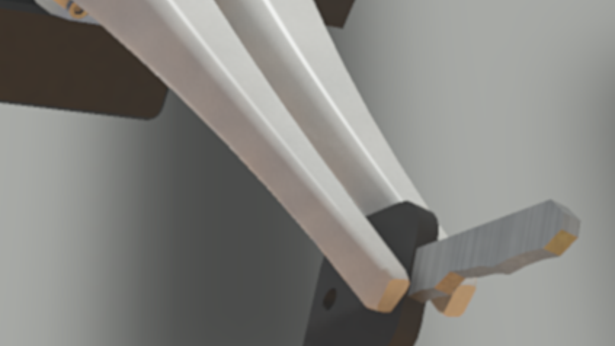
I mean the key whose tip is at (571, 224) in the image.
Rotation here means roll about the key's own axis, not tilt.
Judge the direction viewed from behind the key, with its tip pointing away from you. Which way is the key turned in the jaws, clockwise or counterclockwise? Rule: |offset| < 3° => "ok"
Counterclockwise
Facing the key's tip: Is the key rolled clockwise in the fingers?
Yes
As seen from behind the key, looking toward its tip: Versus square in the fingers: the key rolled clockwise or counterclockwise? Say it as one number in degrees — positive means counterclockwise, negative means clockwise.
18
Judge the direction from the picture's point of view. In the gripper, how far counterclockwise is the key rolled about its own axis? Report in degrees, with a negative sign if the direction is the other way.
-18
